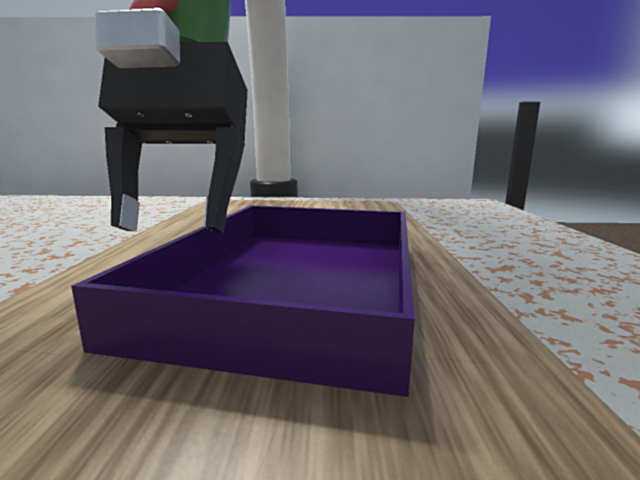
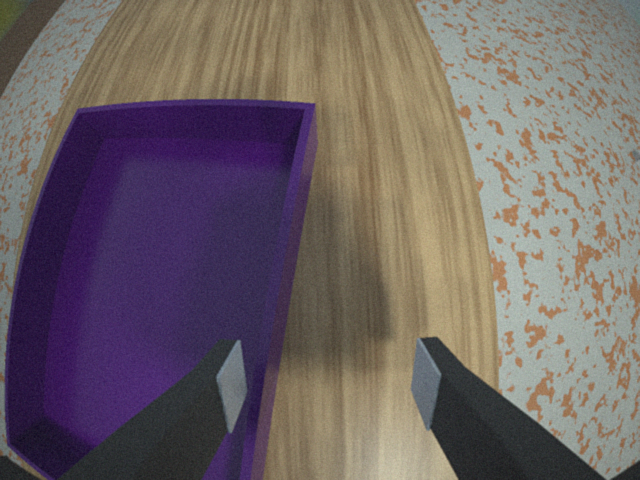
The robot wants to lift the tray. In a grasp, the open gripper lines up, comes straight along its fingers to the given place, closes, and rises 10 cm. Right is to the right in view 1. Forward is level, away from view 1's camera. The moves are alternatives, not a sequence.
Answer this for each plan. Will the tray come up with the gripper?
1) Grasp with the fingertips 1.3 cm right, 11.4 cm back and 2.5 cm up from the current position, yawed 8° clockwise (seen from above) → No.
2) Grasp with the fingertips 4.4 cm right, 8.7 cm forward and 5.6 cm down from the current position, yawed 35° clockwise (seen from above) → No.
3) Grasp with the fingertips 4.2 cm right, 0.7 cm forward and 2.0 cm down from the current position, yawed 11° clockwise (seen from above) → Yes.
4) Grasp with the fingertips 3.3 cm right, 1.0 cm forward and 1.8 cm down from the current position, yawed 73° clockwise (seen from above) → No.
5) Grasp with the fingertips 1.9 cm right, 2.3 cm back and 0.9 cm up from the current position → No.
